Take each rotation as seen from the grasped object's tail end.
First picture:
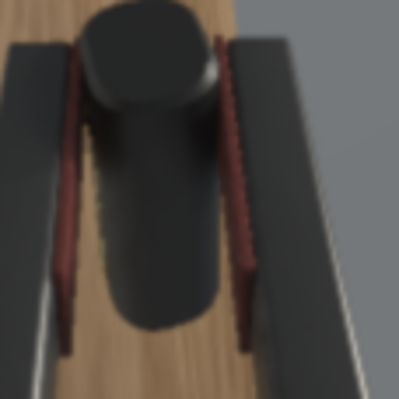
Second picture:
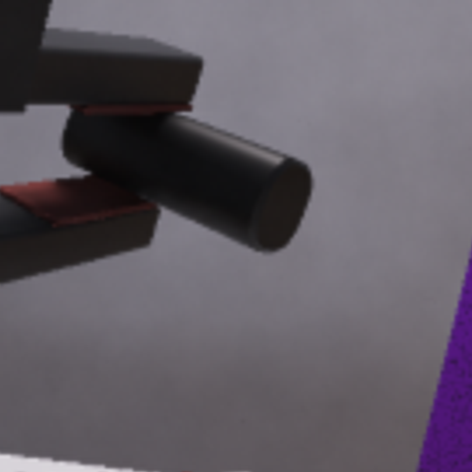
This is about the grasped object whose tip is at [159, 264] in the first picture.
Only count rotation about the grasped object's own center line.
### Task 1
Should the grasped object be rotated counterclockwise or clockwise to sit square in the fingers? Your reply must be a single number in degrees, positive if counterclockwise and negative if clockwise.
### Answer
-15
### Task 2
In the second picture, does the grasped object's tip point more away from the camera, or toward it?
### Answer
Toward
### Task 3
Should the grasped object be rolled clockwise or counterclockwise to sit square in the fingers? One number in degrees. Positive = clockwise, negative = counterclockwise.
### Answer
15
